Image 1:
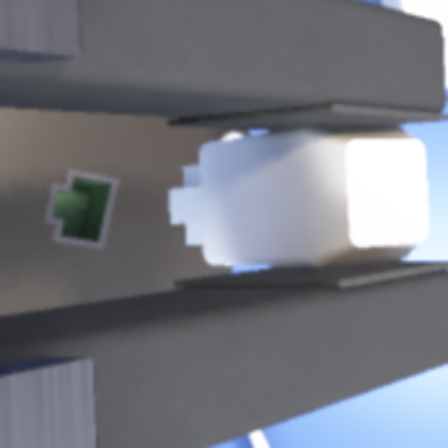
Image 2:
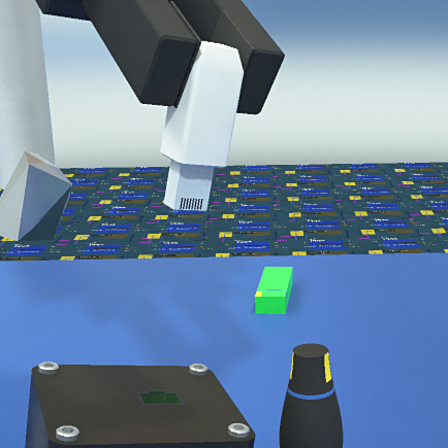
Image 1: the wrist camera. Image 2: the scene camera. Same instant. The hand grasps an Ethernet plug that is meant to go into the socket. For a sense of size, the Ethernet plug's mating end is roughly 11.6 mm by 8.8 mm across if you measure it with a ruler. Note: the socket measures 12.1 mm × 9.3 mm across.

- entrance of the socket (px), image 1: [86, 209]
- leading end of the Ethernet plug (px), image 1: [206, 205]
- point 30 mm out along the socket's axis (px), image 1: [133, 207]
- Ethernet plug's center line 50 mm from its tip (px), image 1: [387, 192]
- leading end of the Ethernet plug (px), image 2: [185, 207]
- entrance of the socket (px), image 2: [160, 398]
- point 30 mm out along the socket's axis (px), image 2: [171, 313]
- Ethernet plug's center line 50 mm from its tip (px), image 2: [212, 45]
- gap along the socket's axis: 64.9 mm
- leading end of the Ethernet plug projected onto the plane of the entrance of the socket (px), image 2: [160, 398]
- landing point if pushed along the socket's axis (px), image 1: [87, 209]

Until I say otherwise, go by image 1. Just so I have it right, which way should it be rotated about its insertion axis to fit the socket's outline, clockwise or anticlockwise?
Clockwise

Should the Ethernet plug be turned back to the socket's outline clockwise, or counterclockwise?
clockwise

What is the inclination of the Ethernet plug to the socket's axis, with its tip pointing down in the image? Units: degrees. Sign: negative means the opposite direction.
1.0

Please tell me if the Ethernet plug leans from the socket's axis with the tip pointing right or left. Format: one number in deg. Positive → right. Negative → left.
-3.1

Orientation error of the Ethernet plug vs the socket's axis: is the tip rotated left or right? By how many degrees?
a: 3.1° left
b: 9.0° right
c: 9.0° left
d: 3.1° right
a

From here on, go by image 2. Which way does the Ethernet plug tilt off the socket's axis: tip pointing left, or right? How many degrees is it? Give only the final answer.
left, 2.2°
